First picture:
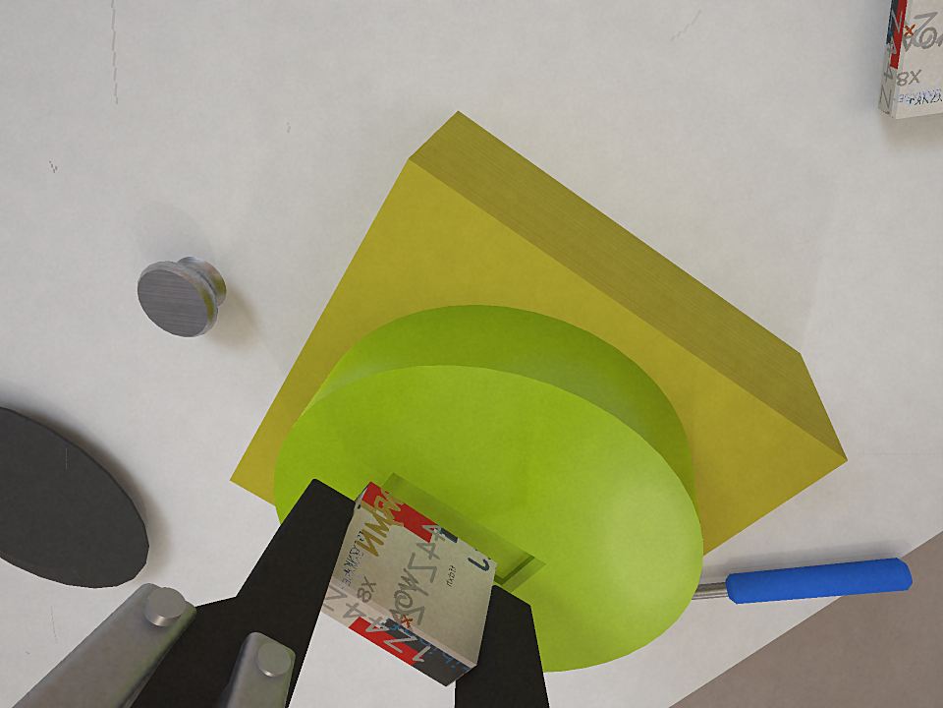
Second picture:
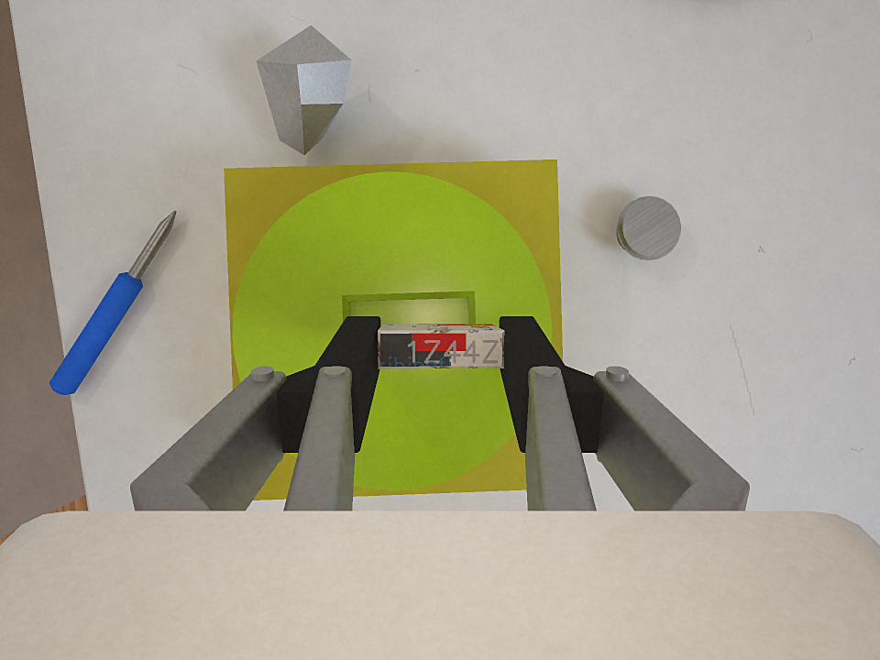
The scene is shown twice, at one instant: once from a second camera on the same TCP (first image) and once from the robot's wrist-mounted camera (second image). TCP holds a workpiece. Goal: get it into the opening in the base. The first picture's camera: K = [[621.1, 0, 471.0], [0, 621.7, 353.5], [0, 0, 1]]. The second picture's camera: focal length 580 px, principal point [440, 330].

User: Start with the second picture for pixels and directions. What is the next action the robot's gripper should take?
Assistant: Tilt the workpiece's tail end 3° up in the image, pivoting on its leading end. Shift the workpiece 9 mm left and 5 mm up in the image. Then guide it straight in.
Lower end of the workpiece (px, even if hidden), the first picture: [423, 532]
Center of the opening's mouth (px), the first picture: [450, 539]
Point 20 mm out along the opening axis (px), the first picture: [429, 613]
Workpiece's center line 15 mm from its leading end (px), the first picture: [404, 587]
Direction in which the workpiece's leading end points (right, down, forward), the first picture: [0.19, -0.48, 0.86]
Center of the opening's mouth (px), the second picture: [409, 322]
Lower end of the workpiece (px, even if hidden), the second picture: [437, 340]
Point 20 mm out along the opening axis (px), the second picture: [407, 323]
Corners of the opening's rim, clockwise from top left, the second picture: [348, 301], [468, 297], [470, 344], [350, 348]
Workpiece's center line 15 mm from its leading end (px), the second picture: [439, 345]
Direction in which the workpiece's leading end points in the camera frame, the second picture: [-0.04, -0.08, 1.00]
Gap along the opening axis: 7 mm
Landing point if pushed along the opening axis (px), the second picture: [437, 339]
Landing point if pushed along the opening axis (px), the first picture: [431, 509]

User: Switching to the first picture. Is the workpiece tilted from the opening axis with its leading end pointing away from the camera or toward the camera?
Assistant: Away

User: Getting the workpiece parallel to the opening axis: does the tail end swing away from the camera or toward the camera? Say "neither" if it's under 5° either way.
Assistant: neither
